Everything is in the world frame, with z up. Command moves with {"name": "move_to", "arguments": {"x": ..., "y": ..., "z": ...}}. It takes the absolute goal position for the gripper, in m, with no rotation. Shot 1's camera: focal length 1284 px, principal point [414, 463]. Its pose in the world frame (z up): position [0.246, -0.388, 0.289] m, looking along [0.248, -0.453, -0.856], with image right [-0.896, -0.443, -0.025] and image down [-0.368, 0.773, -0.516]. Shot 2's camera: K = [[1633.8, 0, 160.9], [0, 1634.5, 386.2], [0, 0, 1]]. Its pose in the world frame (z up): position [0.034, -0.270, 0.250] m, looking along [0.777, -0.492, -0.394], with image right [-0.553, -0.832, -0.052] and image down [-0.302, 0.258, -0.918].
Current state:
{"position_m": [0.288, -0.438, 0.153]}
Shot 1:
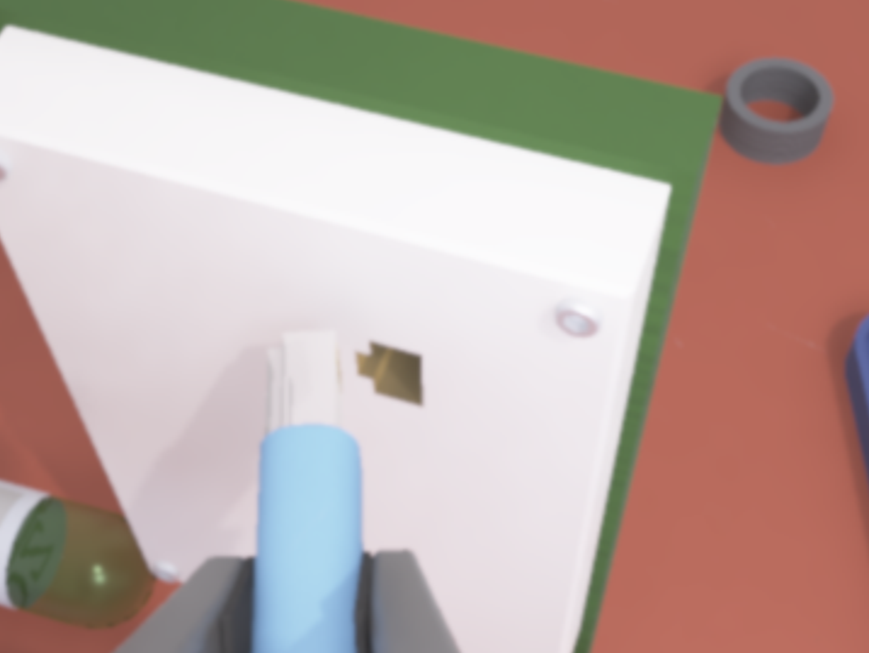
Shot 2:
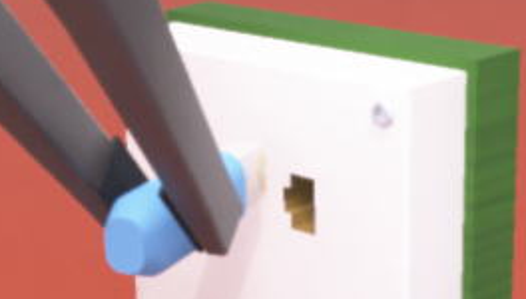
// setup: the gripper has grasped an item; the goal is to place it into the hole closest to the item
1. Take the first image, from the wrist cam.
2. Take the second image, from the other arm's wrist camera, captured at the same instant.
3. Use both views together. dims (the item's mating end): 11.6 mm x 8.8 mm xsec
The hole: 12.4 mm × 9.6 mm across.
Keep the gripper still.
{"name": "move_to", "arguments": {"x": 0.288, "y": -0.438, "z": 0.153}}
